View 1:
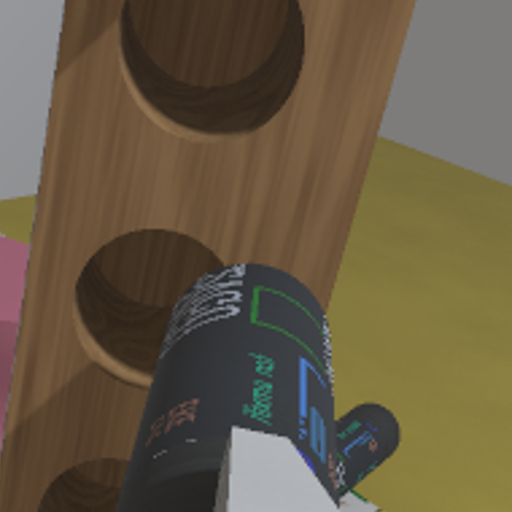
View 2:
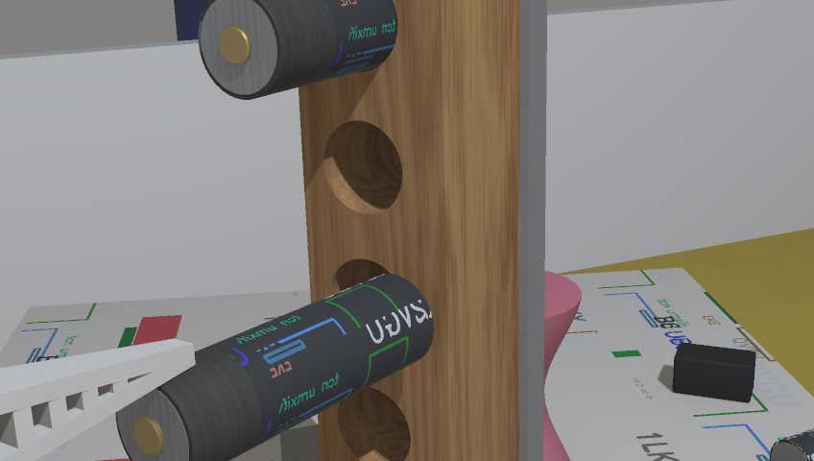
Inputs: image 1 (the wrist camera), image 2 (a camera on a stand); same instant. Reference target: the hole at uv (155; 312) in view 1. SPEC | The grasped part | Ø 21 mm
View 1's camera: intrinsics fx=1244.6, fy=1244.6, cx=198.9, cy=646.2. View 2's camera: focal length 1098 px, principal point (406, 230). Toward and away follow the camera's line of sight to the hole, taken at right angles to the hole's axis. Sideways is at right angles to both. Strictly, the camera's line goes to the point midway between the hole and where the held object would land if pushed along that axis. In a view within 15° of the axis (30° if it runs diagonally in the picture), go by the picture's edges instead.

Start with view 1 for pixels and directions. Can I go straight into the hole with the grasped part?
No. Tilt the grasped part's tail end 4 deg right and 2 deg away from the camera, pivoting on its tip. Shift the grasped part 11.8 mm left and 2.2 mm towards the camera. Then slide it straight in.

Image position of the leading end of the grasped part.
(247, 345)

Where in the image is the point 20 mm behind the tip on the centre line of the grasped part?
(241, 404)

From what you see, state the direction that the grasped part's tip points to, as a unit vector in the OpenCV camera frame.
[0.07, -0.54, 0.84]

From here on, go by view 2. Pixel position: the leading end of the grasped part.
(397, 318)

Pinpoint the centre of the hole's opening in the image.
(367, 302)

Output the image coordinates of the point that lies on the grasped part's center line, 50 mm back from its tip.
(234, 395)

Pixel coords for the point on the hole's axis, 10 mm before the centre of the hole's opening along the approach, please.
(342, 317)

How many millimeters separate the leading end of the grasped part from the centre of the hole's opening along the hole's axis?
5.7 mm

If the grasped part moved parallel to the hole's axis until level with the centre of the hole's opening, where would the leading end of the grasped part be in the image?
(410, 310)

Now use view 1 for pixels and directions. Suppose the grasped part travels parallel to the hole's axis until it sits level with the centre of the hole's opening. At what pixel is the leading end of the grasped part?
(246, 328)
